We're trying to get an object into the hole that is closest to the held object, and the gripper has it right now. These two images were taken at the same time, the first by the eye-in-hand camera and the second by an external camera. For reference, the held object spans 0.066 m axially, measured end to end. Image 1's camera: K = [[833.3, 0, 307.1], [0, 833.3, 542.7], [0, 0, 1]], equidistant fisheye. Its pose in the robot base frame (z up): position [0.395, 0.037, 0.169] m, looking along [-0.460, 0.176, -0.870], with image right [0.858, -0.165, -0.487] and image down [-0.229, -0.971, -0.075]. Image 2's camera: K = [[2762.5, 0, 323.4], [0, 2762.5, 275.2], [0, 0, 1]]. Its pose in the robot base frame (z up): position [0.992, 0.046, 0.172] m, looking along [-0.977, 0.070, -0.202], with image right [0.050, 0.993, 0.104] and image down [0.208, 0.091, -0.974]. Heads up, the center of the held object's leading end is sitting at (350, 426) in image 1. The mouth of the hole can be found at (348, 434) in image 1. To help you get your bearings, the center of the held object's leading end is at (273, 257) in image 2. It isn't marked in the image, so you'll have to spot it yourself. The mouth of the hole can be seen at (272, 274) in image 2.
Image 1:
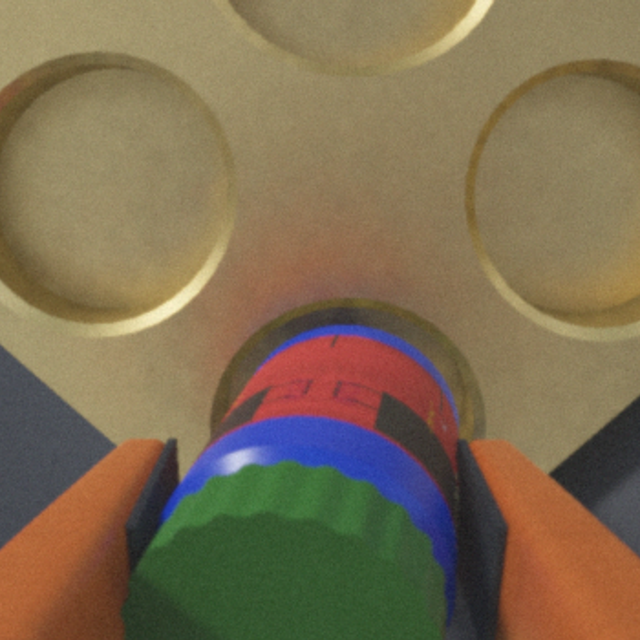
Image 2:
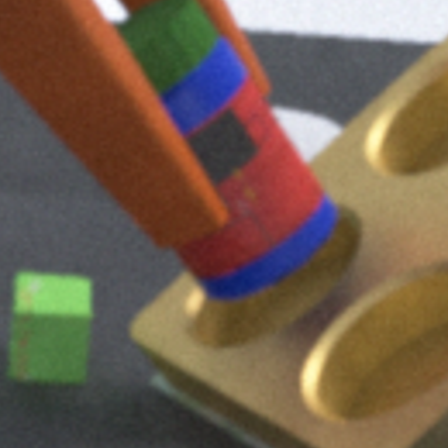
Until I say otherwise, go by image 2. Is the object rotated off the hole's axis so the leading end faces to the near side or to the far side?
near side
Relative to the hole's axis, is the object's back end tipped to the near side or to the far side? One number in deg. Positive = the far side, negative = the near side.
+9
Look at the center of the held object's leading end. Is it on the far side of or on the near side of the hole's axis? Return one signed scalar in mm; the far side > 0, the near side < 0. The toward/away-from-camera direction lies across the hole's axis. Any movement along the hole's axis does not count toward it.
-1.8
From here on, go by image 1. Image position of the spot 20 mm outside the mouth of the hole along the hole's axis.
(352, 478)
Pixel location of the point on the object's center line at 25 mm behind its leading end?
(330, 489)
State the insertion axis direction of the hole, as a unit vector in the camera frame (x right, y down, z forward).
[0.01, -0.47, 0.88]
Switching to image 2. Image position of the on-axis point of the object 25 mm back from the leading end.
(218, 174)
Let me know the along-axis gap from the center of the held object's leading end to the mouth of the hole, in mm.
4.5 mm
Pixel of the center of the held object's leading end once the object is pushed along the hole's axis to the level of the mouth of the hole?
(283, 270)
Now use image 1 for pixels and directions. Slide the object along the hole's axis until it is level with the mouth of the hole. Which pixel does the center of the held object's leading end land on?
(349, 417)
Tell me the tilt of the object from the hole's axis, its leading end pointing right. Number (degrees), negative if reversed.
+9
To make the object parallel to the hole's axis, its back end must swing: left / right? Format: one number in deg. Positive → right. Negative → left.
+9
